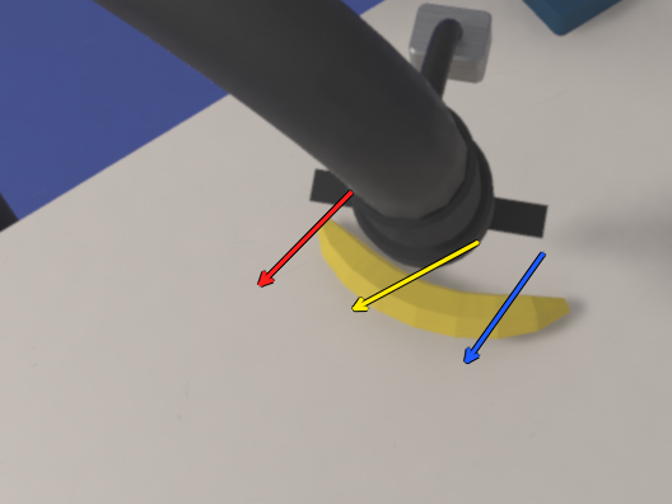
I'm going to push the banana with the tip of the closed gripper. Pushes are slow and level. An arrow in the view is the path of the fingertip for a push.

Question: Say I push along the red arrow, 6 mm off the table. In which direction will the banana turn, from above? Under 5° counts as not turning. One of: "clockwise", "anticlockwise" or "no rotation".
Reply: anticlockwise
